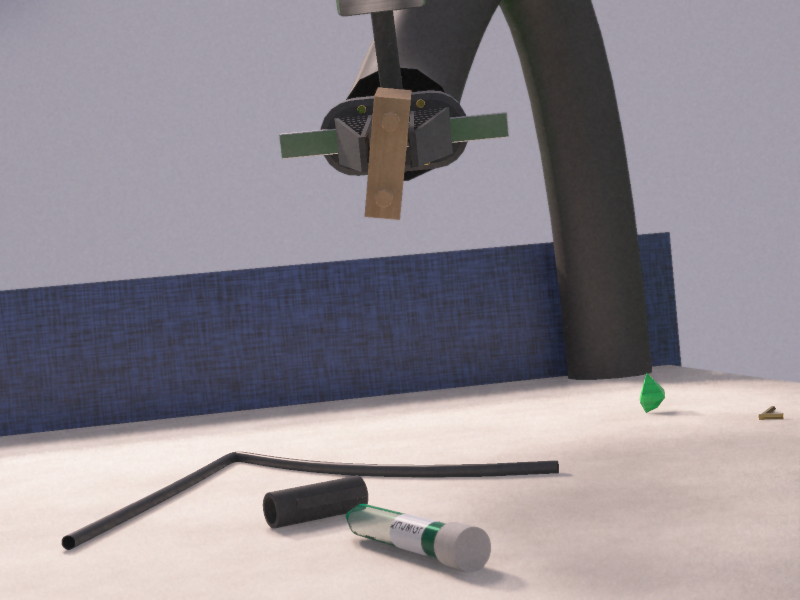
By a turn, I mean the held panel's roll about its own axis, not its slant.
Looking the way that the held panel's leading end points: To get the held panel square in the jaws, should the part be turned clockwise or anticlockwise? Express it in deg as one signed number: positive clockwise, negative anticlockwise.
11
